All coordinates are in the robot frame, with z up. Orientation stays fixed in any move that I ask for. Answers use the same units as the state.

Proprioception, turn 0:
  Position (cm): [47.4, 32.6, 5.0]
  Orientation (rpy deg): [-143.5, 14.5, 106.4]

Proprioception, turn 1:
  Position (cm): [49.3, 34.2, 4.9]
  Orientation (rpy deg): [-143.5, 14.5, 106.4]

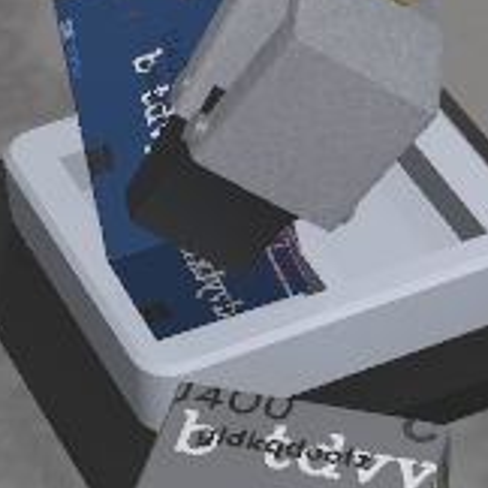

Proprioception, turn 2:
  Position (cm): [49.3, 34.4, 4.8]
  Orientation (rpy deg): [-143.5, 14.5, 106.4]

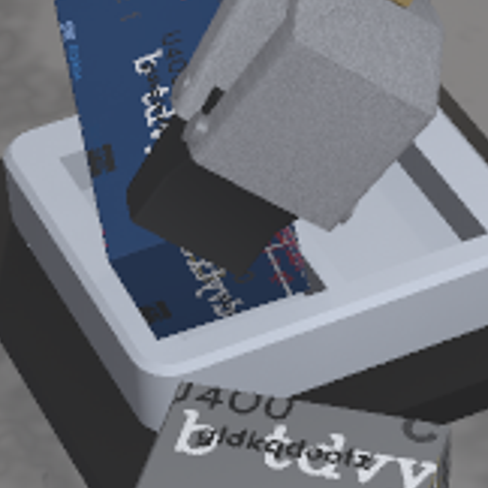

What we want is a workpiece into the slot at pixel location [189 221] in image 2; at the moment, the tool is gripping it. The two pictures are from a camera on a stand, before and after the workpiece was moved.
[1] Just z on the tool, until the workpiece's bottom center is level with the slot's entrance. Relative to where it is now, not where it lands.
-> [0.0, 0.0, -1.4]
